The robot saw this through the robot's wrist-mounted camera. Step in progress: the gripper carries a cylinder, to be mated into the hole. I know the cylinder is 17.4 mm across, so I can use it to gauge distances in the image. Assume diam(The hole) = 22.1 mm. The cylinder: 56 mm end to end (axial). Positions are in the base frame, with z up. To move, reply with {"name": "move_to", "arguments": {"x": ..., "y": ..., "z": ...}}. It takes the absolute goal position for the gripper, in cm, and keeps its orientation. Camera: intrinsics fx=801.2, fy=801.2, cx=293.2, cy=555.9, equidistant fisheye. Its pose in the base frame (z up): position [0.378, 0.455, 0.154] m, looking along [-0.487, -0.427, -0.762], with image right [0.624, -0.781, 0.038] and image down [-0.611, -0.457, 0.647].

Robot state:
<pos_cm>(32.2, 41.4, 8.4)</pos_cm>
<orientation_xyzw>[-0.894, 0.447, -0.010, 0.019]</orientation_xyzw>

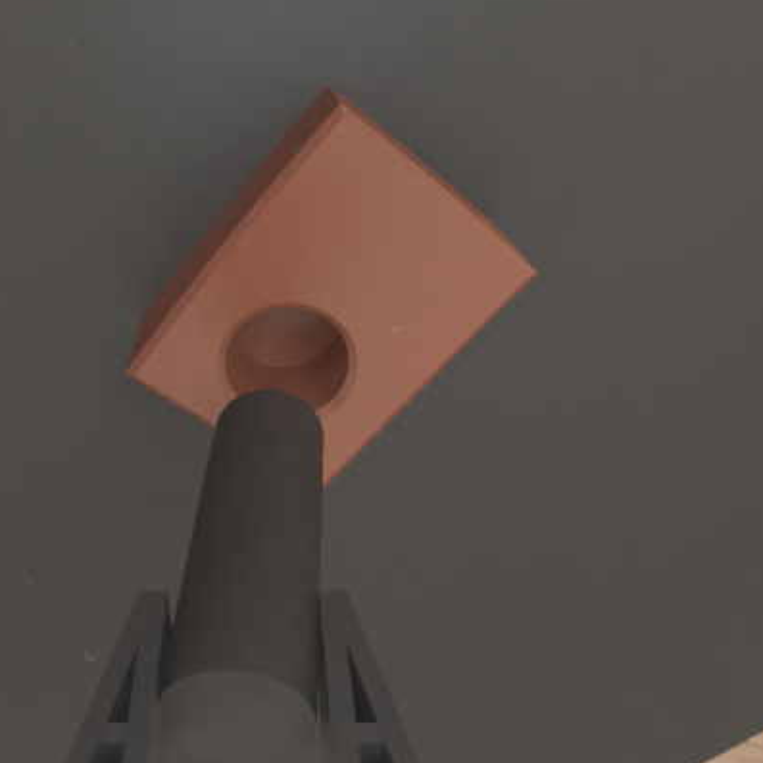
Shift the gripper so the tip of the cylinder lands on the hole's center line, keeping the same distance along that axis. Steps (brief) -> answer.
Now at (32.2, 41.4, 8.4)
Move by (0.5, 0.0, 0.0)
x: 32.2 + 0.5 = 32.7
y: 41.4 + 0.0 = 41.4
z: 8.4 + 0.0 = 8.4
Answer: {"name": "move_to", "arguments": {"x": 32.7, "y": 41.4, "z": 8.4}}

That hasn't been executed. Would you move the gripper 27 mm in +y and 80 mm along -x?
{"name": "move_to", "arguments": {"x": 24.2, "y": 44.1, "z": 8.4}}
